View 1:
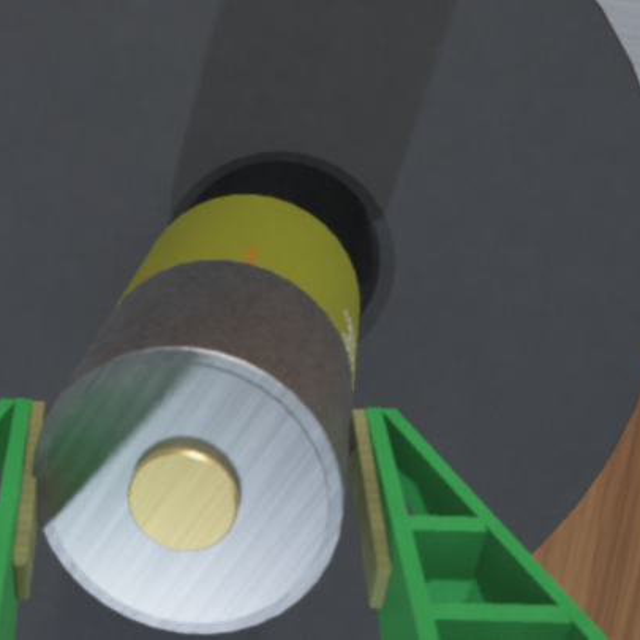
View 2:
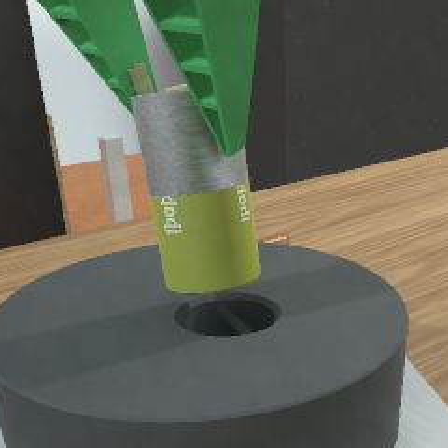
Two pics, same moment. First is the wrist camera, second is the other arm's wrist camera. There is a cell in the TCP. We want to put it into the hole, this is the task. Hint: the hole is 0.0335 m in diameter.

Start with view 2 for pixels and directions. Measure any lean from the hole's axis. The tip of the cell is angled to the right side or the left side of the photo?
It is angled to the right side.

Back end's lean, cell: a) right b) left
b

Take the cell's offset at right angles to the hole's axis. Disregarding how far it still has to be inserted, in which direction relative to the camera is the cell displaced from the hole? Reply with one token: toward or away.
away

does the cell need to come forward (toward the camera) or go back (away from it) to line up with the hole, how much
forward, 2.8 mm

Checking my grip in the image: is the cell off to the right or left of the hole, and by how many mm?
Left, 4.3 mm

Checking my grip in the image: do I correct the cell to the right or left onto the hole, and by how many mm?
Right, 4.3 mm

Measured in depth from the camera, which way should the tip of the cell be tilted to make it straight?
Away from the camera

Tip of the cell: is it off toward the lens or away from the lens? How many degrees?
Toward the lens, 7°

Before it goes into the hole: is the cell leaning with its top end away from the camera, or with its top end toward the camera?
away
